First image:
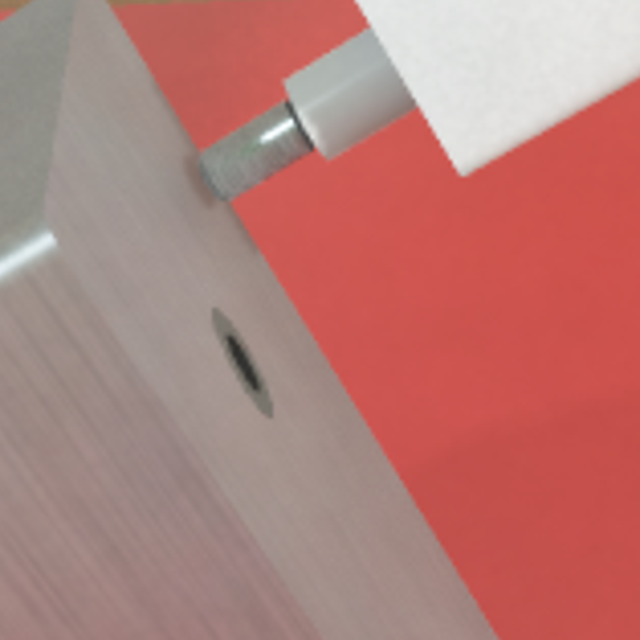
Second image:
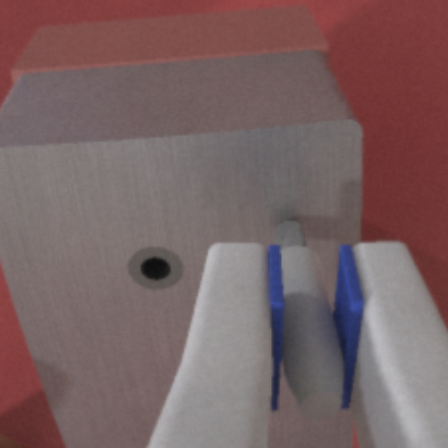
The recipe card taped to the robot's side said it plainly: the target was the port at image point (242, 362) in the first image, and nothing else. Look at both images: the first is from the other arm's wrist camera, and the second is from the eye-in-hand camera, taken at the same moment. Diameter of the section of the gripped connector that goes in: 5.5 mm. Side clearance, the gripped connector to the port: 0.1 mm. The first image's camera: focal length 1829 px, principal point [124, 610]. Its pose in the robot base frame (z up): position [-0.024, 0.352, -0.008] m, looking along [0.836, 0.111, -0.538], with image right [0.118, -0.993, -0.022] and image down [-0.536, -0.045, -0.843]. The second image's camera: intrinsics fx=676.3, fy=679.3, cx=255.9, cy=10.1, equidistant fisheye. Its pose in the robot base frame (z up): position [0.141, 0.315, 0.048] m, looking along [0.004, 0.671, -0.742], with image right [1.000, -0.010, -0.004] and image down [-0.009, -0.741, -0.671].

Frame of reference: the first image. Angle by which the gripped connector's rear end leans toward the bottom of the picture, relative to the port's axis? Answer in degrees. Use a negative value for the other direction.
-1
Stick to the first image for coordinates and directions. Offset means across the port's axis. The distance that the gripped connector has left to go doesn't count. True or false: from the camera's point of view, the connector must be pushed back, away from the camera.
False
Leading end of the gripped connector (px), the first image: [208, 180]
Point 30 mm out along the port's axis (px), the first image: [559, 186]
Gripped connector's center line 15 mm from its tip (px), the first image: [344, 98]
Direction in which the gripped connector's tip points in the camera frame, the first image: [-0.83, 0.44, 0.33]
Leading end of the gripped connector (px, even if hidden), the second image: [288, 230]
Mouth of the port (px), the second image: [155, 268]
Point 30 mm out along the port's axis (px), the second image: [150, 383]
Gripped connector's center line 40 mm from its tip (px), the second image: [317, 388]
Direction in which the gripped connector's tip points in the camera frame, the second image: [-0.06, -0.27, 0.96]
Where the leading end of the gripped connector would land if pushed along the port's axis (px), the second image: [287, 225]
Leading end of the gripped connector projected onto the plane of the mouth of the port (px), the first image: [194, 189]
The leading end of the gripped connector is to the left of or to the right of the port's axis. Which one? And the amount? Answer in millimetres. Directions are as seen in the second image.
Right, 25.5 mm
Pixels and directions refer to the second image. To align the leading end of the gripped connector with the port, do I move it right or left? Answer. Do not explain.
Left
